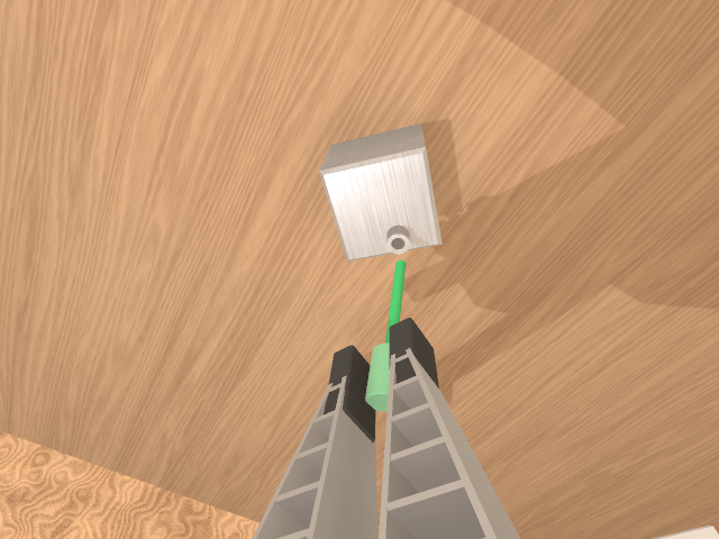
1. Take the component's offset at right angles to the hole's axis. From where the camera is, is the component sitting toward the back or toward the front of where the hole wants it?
back

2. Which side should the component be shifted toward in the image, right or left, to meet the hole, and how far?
Left, 1.3 mm

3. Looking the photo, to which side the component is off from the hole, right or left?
Right

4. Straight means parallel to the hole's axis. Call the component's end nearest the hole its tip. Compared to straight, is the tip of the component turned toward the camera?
Yes

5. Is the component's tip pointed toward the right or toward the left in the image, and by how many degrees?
Toward the right, 5°

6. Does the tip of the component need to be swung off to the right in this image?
No.
